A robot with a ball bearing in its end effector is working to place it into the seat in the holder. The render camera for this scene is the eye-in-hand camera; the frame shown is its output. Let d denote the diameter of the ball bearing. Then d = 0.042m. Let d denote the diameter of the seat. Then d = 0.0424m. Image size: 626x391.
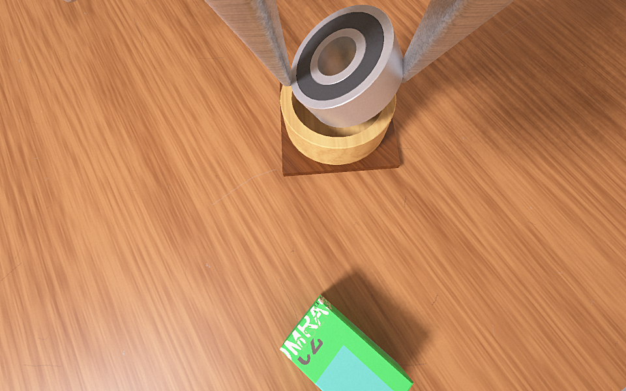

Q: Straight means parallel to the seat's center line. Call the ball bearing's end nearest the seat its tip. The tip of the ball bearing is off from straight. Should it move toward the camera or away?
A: toward
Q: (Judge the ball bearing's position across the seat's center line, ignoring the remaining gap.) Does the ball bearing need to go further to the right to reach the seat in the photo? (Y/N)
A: N
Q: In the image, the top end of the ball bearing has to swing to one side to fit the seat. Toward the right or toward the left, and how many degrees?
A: Toward the right, 28.0°
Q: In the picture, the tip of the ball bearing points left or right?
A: right
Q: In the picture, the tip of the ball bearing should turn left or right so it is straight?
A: left
